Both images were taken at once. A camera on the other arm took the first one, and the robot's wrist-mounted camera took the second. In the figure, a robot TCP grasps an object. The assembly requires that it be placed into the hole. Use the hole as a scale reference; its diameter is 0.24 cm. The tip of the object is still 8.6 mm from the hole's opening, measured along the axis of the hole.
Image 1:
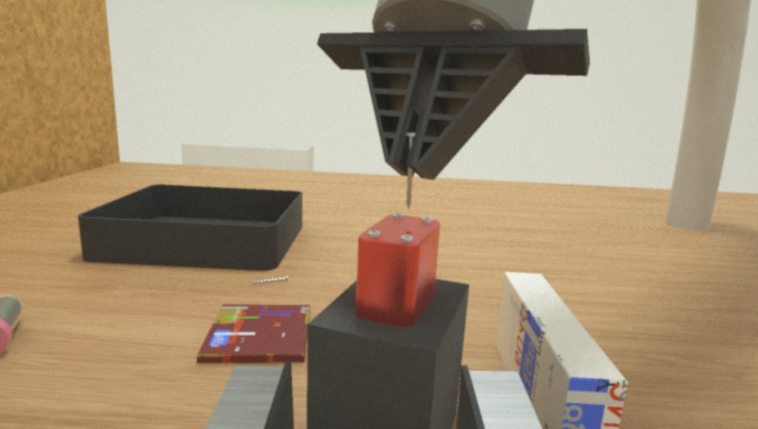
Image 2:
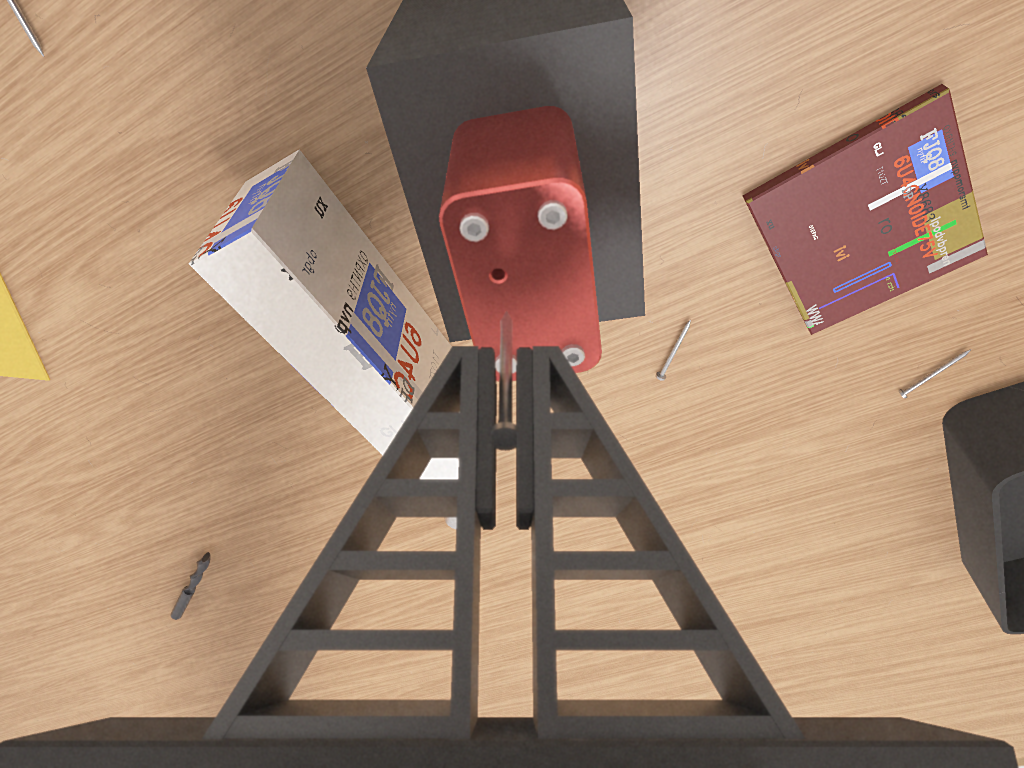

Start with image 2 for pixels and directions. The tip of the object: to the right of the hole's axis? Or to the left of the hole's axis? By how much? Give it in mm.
Right, 1.5 mm
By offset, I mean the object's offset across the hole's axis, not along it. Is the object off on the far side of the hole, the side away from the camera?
Yes
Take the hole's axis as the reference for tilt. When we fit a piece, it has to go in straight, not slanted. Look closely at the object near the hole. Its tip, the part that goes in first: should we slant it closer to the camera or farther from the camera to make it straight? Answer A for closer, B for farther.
A
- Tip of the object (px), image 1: (408, 209)
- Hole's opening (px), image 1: (409, 232)
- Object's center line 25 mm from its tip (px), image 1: (411, 143)
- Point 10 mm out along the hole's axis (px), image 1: (410, 207)
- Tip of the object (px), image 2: (506, 311)
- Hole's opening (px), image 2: (498, 275)
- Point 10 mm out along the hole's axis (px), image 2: (497, 310)
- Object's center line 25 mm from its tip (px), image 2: (505, 417)
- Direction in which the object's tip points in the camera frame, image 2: [0.00, -0.64, 0.77]
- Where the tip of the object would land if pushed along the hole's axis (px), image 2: (507, 282)
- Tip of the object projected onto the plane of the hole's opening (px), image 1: (407, 231)
